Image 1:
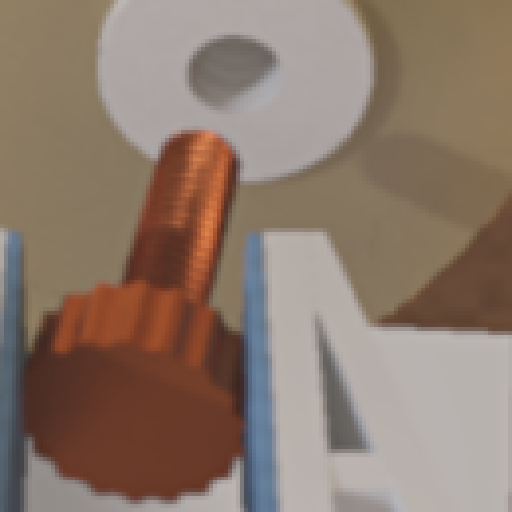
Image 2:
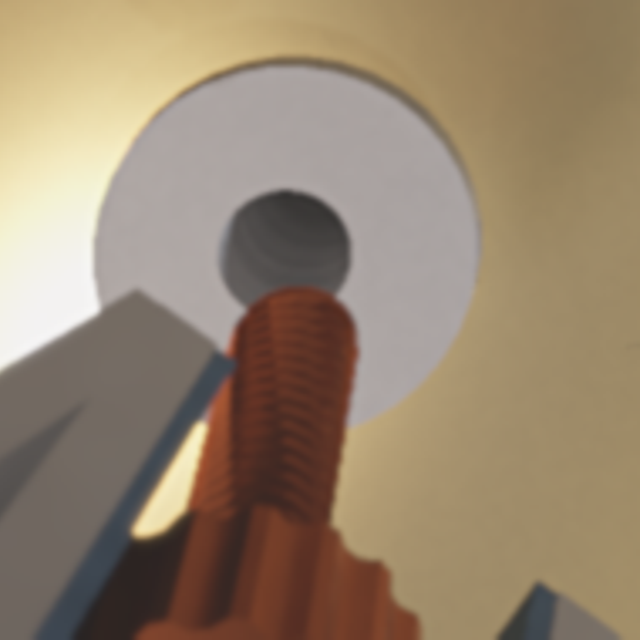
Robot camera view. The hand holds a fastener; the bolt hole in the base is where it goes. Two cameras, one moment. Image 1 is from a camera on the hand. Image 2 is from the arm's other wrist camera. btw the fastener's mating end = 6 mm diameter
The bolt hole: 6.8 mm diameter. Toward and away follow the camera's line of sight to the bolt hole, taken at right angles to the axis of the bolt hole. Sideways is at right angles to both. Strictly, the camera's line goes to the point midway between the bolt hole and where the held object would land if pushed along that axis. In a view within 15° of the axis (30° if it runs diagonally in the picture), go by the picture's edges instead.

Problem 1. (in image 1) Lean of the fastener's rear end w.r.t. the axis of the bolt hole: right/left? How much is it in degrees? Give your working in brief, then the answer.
Leading end at (200, 161)
20 mm back along its center line: (145, 366)
If it were straight, that would be at (182, 368)
The difference has a component of 37.6 px left
At about 16.11 px/mm, that's 37.6 / 16.11 = 2.3 mm
Its rear end leans asin(2.3 / 20) = 7° that way, so its leading end points right
Answer: left, 7 degrees
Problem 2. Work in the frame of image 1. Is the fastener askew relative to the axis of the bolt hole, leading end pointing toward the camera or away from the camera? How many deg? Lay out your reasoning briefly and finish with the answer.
Leading end at (200, 161)
20 mm back along its center line: (145, 366)
If it were straight, that would be at (182, 368)
The difference has a component of 2.1 px away from the camera
At about 11.38 px/mm, that's 2.1 / 11.38 = 0.2 mm
Its rear end leans asin(0.2 / 20) = 1° that way, so its leading end points toward the camera
Answer: toward, 1 degree
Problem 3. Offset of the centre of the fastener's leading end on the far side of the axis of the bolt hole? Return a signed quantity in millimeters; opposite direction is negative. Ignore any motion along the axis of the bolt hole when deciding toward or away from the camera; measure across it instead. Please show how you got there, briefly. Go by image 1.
Image 1: leading end at (200, 161), bolt hole at (234, 75)
Image 2: leading end at (295, 342), bolt hole at (284, 254)
Let g be the gap along the axis, d the offset away from image 1's camera, and s the offset to the right in image 1
s ≈ -1.9 mm
In image 1 it looks 5.8 mm out along the axis: 0.6 g + 0.8 d + 0.01 s = 5.8
In image 2 it looks 3.1 mm out along the axis: 0.49 g - 0.85 d - 0.18 s = 3.1
Solving: g = 7.9 mm, d = 1.3 mm
Answer: 1.3
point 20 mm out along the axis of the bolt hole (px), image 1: (221, 268)
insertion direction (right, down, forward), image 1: [0.08, -0.75, 0.65]
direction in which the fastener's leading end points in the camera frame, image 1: [0.20, -0.75, 0.64]
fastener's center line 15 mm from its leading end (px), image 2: (242, 587)
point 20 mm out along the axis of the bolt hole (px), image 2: (162, 515)
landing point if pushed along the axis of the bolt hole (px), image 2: (332, 255)
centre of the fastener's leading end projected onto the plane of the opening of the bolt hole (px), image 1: (206, 89)
